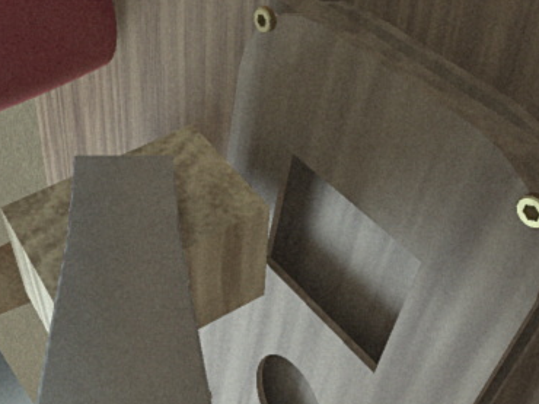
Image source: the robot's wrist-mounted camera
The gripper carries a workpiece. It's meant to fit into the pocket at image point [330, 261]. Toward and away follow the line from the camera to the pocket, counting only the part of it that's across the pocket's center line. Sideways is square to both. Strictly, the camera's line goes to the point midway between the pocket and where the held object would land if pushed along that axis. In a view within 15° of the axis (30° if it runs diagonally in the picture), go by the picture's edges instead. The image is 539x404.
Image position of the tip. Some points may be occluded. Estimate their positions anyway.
(228, 209)
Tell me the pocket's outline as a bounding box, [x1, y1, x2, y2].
[263, 148, 421, 373]
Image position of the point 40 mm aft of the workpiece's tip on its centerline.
(46, 296)
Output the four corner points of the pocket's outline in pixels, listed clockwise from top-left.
(287, 148), (421, 262), (374, 373), (263, 260)
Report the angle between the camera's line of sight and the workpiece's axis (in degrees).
68.4°
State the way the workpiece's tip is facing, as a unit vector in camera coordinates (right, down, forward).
[0.88, -0.38, 0.28]
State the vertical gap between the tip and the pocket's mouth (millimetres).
9.9 mm
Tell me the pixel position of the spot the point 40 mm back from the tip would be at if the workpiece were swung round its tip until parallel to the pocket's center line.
(50, 293)
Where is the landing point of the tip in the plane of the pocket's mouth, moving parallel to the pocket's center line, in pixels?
(266, 191)
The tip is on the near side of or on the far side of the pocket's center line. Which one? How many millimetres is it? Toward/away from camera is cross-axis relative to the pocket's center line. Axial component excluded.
Far side, 8.2 mm
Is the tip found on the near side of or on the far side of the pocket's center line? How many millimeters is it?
Far side, 8.2 mm
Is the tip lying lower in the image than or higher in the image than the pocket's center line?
Higher
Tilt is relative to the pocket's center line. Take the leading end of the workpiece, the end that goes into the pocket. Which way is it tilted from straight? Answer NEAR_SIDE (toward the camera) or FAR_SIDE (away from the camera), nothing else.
NEAR_SIDE
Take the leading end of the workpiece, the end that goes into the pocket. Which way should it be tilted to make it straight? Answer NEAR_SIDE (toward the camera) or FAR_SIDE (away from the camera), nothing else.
FAR_SIDE
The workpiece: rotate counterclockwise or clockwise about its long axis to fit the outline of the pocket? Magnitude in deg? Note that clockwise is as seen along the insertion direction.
Clockwise, 1.0°
